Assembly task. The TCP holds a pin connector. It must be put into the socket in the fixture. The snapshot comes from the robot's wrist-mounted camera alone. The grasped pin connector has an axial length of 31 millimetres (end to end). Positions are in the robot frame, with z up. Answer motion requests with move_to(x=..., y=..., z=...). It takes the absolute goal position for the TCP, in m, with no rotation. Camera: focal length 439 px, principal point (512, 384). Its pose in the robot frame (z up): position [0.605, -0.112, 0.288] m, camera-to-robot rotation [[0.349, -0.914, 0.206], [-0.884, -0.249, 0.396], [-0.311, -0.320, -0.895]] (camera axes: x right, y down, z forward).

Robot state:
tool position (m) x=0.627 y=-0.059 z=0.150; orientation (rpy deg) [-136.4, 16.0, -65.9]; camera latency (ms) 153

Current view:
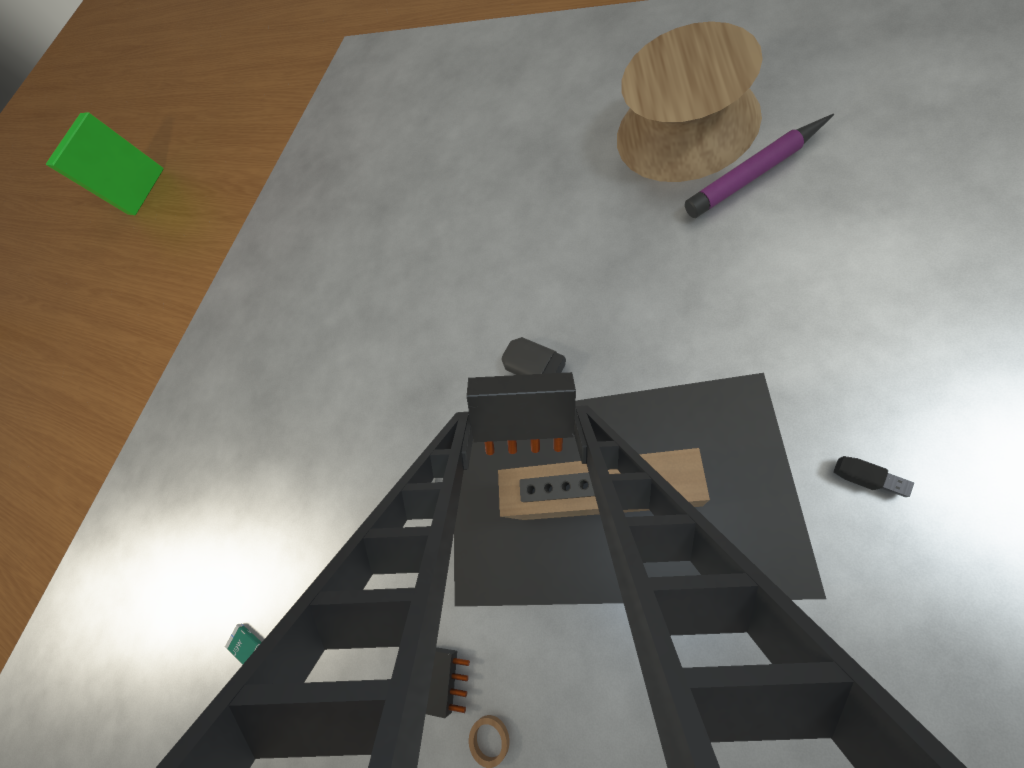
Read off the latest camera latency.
153 ms

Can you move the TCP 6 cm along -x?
move_to(x=0.567, y=-0.059, z=0.150)
